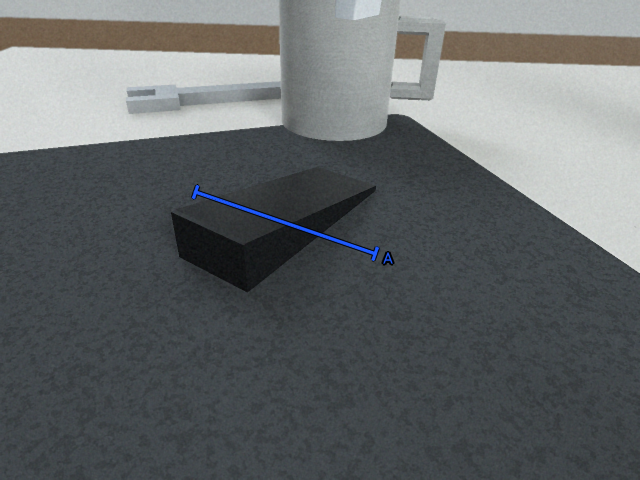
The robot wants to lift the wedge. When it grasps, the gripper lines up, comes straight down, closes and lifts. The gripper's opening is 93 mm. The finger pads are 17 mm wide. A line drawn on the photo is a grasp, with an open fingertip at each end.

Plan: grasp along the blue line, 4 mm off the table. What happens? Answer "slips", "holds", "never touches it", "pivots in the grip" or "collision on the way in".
holds

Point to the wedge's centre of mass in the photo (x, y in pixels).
(271, 217)
